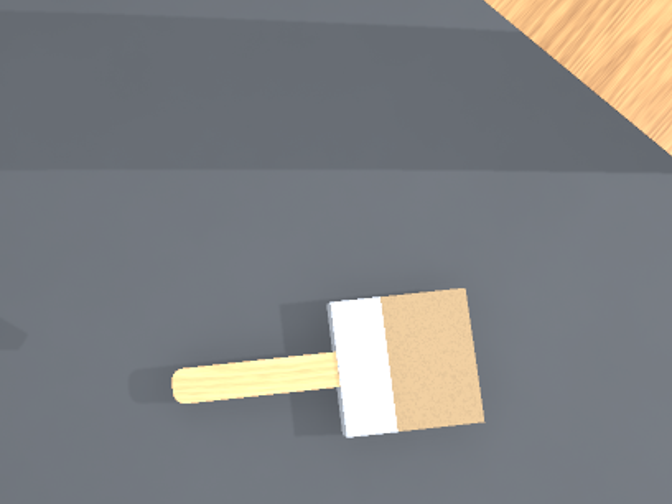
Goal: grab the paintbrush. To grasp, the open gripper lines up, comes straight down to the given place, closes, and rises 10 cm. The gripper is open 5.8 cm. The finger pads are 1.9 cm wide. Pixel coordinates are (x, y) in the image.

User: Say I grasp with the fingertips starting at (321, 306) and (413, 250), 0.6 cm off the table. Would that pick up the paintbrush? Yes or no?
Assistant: No
